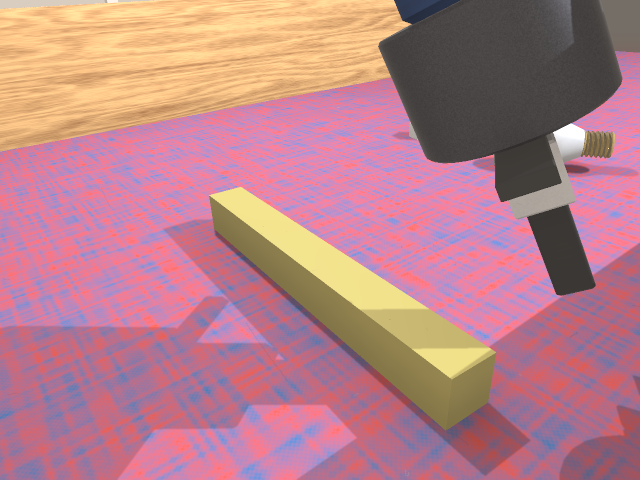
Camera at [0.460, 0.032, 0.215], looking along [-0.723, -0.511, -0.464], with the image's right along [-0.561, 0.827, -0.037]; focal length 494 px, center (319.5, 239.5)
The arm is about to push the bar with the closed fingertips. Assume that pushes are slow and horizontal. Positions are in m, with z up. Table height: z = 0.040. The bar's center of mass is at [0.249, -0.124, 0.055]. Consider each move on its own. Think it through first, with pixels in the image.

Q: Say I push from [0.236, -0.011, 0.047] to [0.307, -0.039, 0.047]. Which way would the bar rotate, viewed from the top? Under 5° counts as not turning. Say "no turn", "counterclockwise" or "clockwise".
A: Center of mass: [312, 271]
Path: [501, 330] to [392, 394]
Looking along the push, its line passes 0.101 m left of the center of mass.
Pushing on the left turns it clockwise.
Answer: clockwise

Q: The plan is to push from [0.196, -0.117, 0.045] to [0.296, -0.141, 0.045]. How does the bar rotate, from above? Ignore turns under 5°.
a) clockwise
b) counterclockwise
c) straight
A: Center of mass: [312, 271]
Path: [364, 253] to [242, 315]
Looking along the push, its line passes 0.005 m right of the center of mass.
Pushing on the right turns it counterclockwise.
Answer: b

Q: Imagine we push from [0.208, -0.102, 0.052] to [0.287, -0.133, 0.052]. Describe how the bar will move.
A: Center of mass: [312, 271]
Path: [375, 256] to [261, 301]
Looking along the push, its line passes 0.006 m left of the center of mass.
Pushing on the left turns it clockwise.
Answer: It slides, and turns clockwise by about 20° (seen from above).

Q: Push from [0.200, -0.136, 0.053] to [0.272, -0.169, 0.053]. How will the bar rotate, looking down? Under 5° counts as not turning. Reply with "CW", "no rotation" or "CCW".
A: Center of mass: [312, 271]
Path: [338, 238] to [234, 271]
Looking along the push, its line passes 0.031 m right of the center of mass.
Pushing on the right turns it counterclockwise.
Answer: CCW

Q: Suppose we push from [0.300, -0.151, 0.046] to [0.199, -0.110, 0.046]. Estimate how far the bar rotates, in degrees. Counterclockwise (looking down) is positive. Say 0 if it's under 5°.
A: Center of mass: [312, 271]
Path: [225, 312] to [370, 255]
Looking along the push, its line passes 0.006 m left of the center of mass.
Pushing on the left turns it clockwise.
Answer: -33
